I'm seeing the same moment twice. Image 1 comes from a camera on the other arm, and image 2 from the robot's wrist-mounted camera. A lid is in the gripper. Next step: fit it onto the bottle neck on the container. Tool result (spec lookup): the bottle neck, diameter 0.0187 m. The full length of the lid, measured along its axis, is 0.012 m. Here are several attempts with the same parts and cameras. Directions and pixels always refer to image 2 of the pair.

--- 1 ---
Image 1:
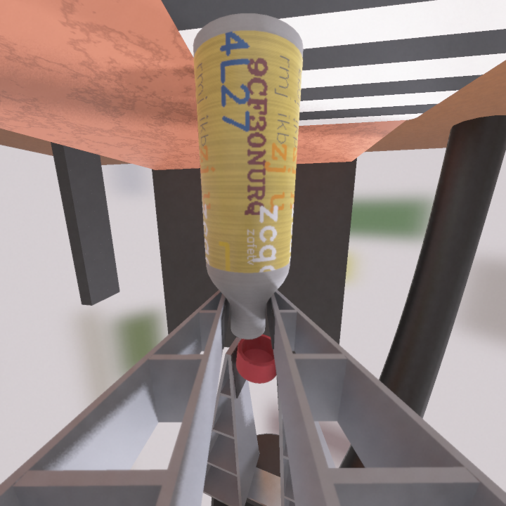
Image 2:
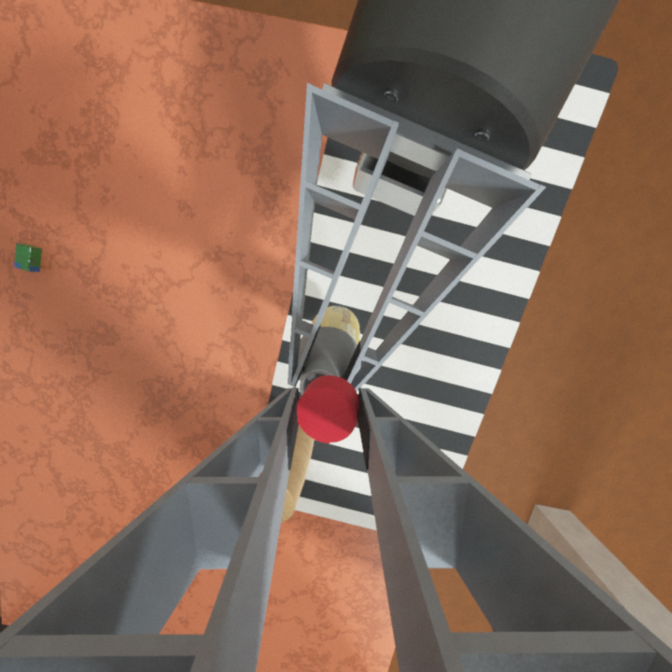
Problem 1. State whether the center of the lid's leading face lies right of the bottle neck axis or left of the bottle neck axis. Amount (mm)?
right, 6.7 mm

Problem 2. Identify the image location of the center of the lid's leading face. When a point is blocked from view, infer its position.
[331, 401]

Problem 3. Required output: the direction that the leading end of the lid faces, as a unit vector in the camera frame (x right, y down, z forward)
[0.18, -0.26, 0.95]

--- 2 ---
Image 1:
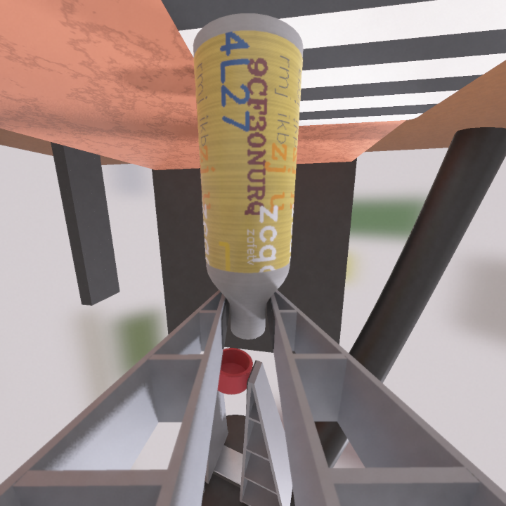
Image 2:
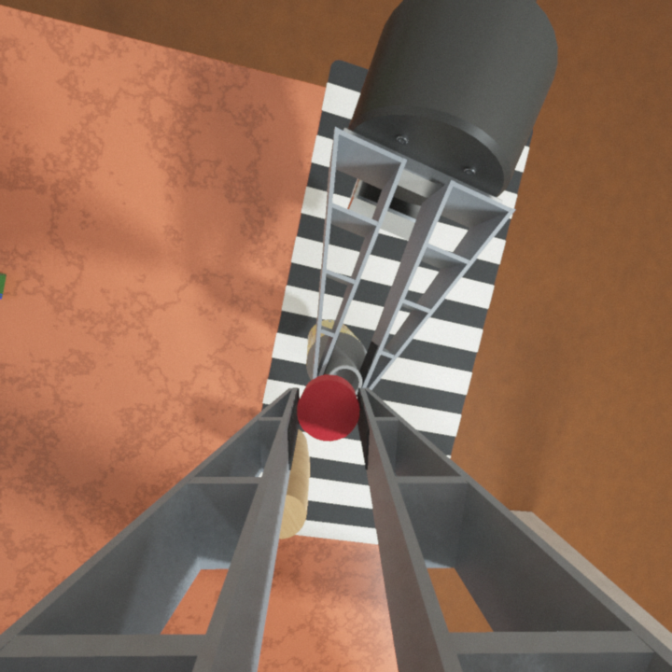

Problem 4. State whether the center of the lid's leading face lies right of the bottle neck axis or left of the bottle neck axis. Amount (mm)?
left, 9.4 mm

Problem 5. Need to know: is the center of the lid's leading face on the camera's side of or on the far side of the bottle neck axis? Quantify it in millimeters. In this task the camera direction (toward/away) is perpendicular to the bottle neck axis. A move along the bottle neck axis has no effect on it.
camera's side, 2.4 mm

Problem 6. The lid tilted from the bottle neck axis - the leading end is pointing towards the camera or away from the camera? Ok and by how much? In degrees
away, 7 degrees

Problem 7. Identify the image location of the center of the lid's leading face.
[328, 402]

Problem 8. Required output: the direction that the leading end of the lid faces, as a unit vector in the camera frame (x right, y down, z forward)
[0.01, -0.07, 1.00]
